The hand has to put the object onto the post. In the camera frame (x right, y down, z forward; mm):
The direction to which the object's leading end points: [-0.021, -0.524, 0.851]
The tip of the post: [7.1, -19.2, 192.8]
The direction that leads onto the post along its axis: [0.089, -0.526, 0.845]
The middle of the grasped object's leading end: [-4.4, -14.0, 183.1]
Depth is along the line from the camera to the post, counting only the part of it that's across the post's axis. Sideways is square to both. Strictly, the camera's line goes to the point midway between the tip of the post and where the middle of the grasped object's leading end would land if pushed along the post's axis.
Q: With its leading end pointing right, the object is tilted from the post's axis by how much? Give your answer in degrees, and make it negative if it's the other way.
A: -6
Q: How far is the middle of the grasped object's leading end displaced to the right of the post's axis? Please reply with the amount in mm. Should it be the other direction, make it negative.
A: -10.5
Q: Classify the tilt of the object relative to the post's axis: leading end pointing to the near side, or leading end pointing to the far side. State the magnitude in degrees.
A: 1° to the far side
